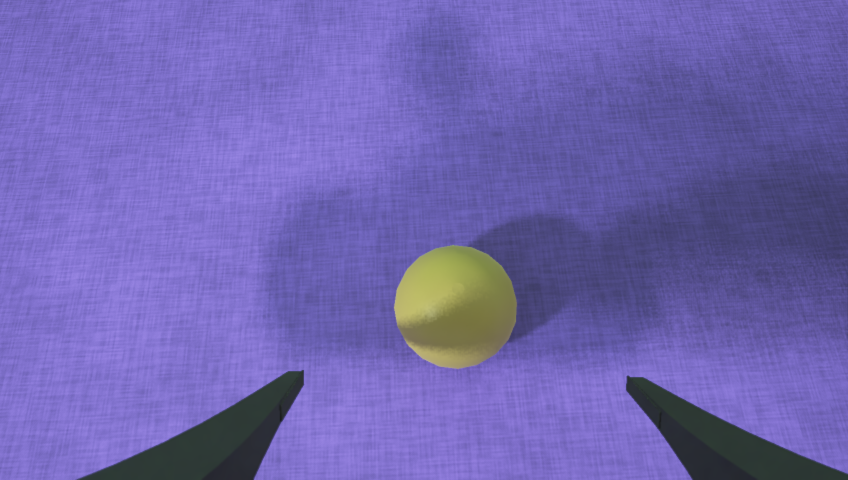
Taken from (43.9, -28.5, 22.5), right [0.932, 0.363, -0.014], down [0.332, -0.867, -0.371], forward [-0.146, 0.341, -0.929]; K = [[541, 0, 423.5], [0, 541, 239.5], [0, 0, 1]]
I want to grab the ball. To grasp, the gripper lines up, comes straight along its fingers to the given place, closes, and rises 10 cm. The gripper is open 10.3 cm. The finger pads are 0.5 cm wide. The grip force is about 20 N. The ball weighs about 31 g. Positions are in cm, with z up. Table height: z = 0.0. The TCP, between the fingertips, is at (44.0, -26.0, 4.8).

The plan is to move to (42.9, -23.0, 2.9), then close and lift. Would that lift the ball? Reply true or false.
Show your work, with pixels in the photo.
Open fingertips: (321, 297) and (598, 301)
Their height above the table: 2.9 cm
Way in: clear.
The fingers overlap it by 1.8 cm from their tips.
Width at the pads: 4.4 cm
Once gripped, the pads press on it about 15° from head-on.
Weight: about 31 g
Center of mass: (455, 306)
The pads can hold that.
Answer: true

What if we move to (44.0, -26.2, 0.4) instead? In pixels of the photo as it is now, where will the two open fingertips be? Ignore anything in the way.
(326, 397) and (587, 401)

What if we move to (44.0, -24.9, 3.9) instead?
(323, 351) and (625, 356)

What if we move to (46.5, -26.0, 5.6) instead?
(373, 404) and (718, 410)

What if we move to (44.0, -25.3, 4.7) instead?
(313, 357) and (631, 362)

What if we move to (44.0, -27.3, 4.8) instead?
(285, 417) and (616, 423)

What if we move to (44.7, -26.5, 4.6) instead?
(317, 400) and (643, 406)

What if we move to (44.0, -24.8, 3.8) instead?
(325, 349) and (624, 354)
